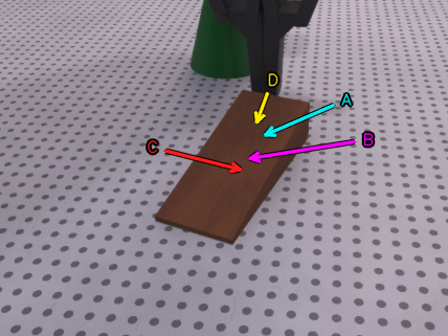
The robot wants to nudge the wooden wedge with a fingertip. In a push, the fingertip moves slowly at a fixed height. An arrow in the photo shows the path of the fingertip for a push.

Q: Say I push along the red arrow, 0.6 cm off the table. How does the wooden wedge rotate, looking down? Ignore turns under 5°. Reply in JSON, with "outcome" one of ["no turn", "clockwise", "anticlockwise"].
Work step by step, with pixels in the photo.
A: The push goes from (166, 150) to (239, 169).
In the photo, it goes mostly right.
The center of mass is at (249, 150).
The push's line passes below the center of mass.
Pushing right, below the center of mass, turns it counterclockwise.
Answer: {"outcome": "anticlockwise"}
